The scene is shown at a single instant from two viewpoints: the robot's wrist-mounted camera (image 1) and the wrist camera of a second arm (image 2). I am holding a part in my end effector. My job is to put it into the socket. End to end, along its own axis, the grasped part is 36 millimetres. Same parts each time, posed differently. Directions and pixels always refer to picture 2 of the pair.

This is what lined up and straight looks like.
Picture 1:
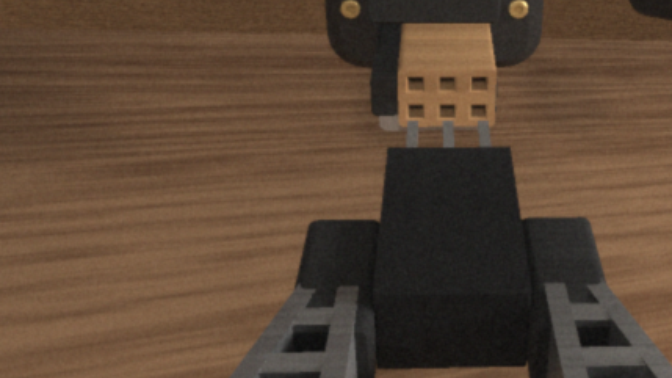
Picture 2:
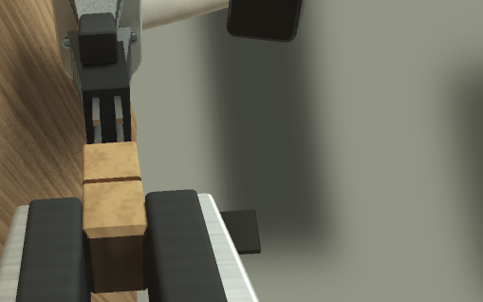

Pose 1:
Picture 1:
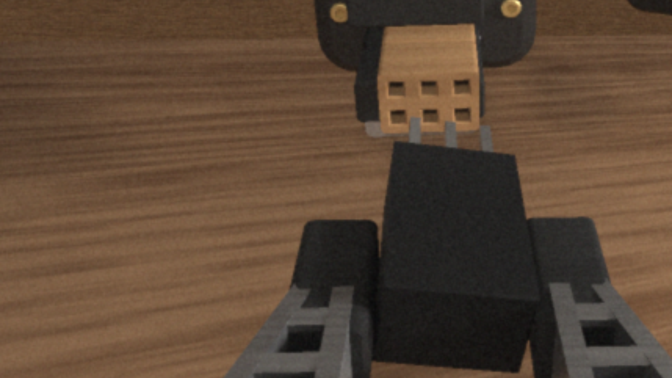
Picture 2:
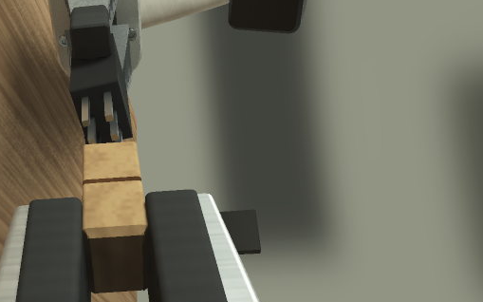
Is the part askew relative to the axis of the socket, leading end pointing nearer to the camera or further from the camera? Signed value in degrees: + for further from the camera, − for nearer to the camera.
0.6

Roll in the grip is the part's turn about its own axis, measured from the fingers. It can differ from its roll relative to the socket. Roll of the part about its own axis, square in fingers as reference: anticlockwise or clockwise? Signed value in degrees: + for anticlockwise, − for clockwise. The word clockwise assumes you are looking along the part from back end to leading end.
-8.8

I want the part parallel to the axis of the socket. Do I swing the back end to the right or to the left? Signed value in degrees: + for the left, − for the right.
0.2

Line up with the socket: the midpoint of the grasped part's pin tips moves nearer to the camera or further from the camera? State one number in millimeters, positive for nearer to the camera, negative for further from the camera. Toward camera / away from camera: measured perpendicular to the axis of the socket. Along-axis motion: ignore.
-2.6

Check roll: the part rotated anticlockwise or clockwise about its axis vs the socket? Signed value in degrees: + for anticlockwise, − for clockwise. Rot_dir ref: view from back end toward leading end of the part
-10.6
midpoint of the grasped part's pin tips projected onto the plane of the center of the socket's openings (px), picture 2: [104, 164]
